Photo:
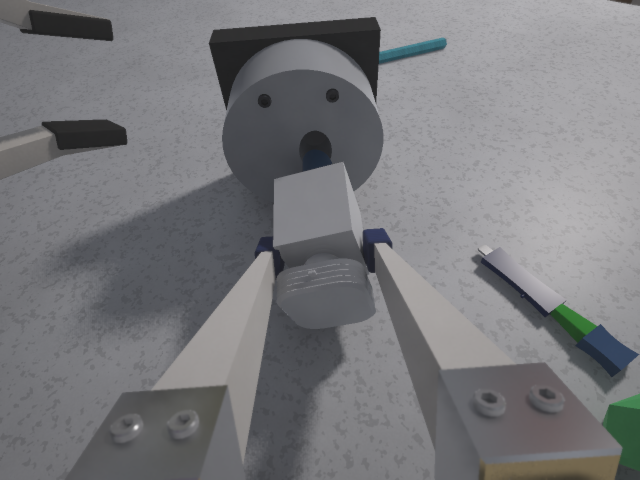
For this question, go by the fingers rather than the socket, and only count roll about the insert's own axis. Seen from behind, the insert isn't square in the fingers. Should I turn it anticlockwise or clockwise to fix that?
clockwise
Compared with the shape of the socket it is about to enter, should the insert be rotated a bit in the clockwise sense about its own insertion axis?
Yes
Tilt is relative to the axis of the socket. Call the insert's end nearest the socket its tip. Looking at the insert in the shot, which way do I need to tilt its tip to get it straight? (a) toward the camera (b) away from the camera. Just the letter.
b
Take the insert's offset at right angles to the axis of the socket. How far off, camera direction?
6 mm too far from the camera.
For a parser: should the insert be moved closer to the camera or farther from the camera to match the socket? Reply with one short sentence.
It should be moved closer to the camera.
